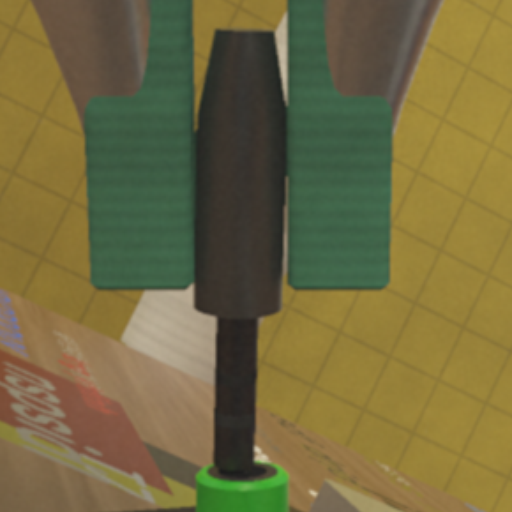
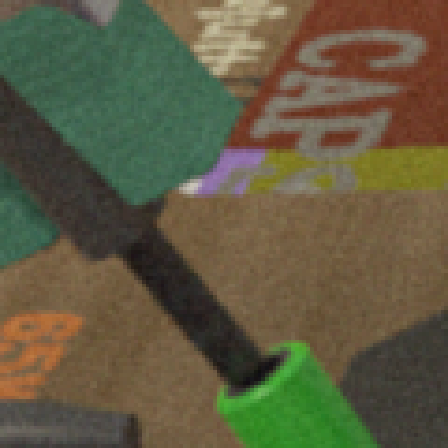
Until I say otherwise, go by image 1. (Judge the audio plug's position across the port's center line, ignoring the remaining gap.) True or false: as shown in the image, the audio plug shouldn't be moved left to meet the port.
True
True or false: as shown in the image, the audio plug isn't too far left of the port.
False
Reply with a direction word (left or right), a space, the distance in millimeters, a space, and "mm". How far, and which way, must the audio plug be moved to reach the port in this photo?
right 1 mm
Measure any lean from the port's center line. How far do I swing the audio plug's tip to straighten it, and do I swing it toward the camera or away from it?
6.4°, toward the camera
